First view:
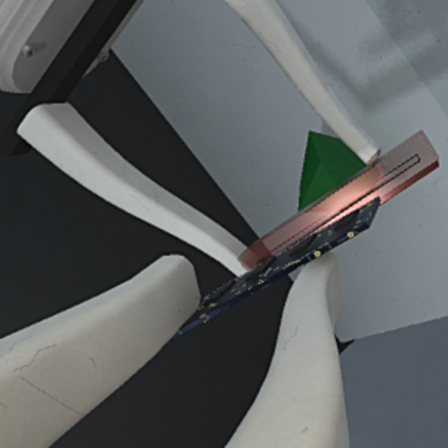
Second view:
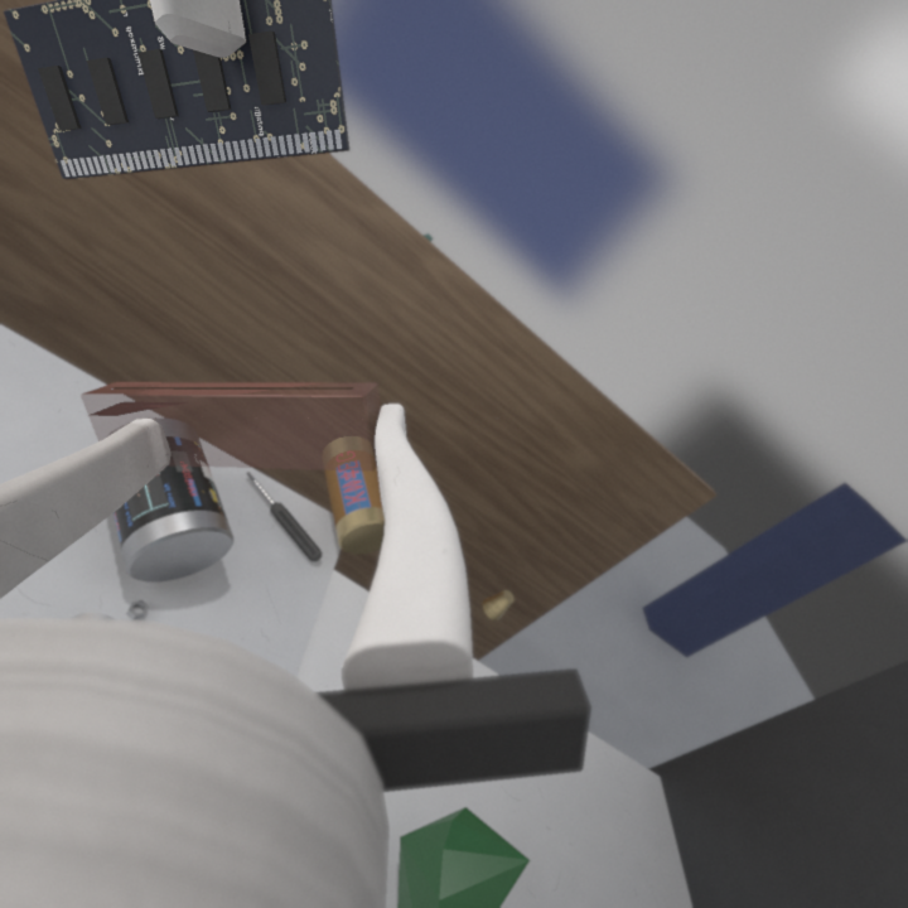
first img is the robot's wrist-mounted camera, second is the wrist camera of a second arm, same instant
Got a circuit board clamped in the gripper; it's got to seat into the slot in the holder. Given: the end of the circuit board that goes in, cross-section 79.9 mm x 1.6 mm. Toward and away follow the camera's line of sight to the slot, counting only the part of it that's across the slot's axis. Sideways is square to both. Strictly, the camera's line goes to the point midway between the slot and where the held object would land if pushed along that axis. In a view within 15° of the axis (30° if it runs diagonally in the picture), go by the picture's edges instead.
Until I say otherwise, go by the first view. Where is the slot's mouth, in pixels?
x=335, y=213

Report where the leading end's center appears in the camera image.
x=268, y=262

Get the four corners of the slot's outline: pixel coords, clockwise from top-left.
x=257, y=261, x=414, y=157, x=418, y=162, x=261, y=266

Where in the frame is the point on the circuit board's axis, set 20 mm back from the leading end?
x=248, y=284

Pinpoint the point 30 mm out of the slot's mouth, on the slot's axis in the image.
x=320, y=233

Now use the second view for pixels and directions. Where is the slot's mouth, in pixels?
x=228, y=388

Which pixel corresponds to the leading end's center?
x=197, y=166

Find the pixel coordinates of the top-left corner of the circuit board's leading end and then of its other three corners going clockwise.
x=68, y=178, x=340, y=150, x=342, y=151, x=73, y=179

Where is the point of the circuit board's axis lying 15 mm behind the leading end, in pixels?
x=179, y=90

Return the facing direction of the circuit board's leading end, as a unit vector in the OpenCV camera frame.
[0.05, 0.91, 0.42]

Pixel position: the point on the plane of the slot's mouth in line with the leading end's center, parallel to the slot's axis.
x=249, y=392

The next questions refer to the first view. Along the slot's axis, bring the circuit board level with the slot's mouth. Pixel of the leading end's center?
x=309, y=217

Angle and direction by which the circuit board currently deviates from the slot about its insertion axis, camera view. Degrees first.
3° clockwise

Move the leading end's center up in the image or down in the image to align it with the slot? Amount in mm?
1 mm up

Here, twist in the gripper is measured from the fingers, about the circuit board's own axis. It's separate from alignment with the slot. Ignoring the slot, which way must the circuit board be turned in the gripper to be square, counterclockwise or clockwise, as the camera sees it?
It must be turned clockwise in the gripper.

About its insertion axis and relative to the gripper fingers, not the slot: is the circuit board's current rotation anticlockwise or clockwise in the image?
anticlockwise

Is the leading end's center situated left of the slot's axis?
yes
